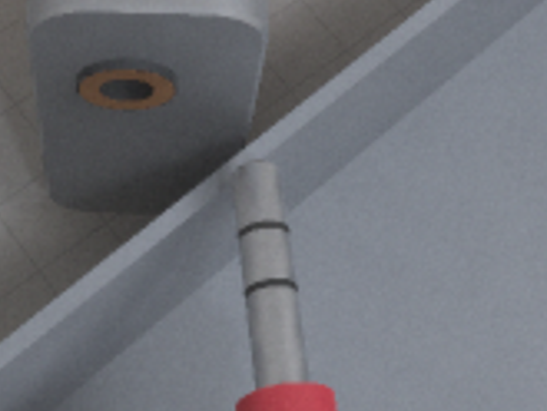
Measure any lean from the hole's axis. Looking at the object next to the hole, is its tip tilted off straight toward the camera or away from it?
Its tip is tilted off away from the camera.
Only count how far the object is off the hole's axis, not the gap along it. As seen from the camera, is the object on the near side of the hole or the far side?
far
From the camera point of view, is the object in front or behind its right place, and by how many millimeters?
Behind, 8.4 mm
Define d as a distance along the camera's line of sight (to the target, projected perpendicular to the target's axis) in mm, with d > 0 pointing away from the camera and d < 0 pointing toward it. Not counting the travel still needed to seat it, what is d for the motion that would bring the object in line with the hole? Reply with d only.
-8.4
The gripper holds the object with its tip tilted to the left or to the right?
The tip is tilted to the left.
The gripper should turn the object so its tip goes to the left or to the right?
So the tip goes to the right.
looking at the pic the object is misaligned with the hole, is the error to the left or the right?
to the right
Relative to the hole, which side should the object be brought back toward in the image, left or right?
Left
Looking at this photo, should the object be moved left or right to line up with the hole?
It should be moved left.
